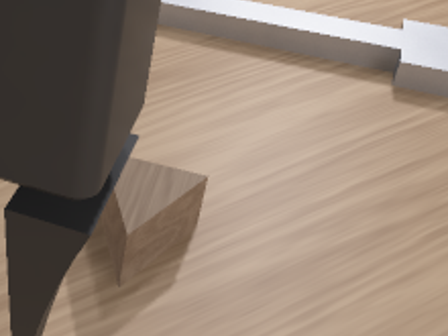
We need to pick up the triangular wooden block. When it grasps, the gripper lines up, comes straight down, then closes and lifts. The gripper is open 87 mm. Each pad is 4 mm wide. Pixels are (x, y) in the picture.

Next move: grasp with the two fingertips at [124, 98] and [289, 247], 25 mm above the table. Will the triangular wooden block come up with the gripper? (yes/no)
no
